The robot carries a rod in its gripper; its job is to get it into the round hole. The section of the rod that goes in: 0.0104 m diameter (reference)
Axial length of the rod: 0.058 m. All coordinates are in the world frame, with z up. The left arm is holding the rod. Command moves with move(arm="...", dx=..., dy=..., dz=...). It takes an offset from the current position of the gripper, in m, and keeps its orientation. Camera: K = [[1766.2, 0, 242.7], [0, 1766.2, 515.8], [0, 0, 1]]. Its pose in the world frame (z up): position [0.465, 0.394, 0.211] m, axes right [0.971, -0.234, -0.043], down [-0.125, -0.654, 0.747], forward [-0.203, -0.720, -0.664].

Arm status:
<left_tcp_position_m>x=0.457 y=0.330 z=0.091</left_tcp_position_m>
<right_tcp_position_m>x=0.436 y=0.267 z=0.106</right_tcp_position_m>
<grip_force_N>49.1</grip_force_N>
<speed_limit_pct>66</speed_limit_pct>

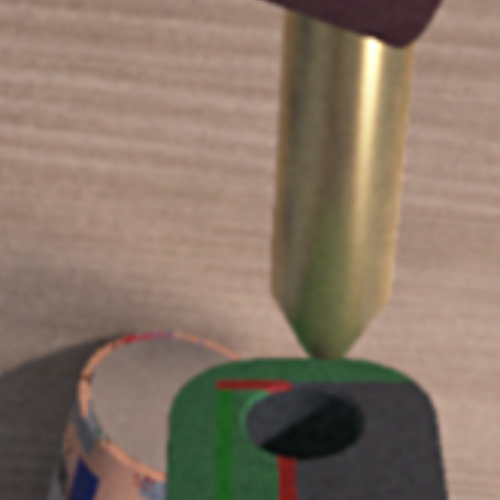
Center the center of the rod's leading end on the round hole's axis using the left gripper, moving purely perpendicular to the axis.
move(arm="left", dx=-0.002, dy=0.000, dz=0.000)
